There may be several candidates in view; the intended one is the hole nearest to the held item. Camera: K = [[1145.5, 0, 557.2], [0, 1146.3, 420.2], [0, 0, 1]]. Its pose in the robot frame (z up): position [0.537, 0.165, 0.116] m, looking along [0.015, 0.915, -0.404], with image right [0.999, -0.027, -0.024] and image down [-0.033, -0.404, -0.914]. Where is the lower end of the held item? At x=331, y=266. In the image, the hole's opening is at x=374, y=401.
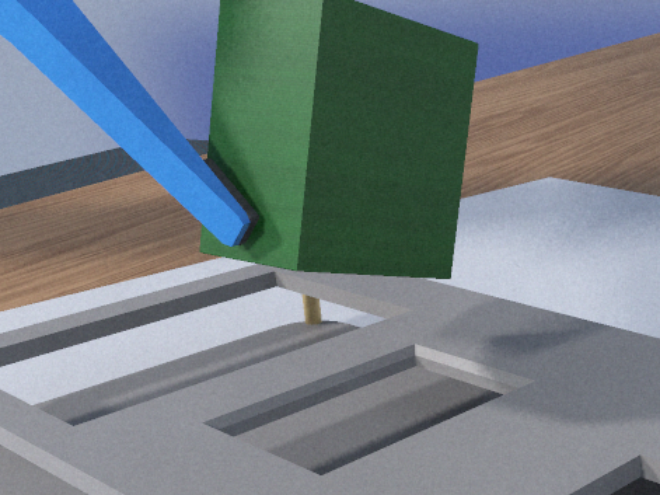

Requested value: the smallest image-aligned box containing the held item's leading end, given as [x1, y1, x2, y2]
[199, 252, 450, 279]
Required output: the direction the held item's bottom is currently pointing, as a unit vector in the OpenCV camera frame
[-0.13, 0.98, 0.17]
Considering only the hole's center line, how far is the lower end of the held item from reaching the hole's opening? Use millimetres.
25.2 mm
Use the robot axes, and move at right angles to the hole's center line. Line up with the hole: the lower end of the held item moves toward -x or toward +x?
+x
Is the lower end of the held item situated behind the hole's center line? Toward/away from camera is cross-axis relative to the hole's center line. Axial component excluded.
Yes
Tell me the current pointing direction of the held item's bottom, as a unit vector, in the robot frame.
[-0.16, -0.24, -0.96]
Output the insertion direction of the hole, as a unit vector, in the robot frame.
[0.00, 0.00, -1.00]
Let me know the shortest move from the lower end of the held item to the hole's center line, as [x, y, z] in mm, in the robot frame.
[8.0, -12.2, 0.0]
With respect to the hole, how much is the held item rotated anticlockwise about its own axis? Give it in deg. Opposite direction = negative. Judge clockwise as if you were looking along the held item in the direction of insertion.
7
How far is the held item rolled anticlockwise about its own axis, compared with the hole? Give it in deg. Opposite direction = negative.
7
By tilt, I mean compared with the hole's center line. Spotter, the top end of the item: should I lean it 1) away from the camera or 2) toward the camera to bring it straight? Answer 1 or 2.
2
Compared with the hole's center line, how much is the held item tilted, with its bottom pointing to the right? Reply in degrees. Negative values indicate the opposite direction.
-12
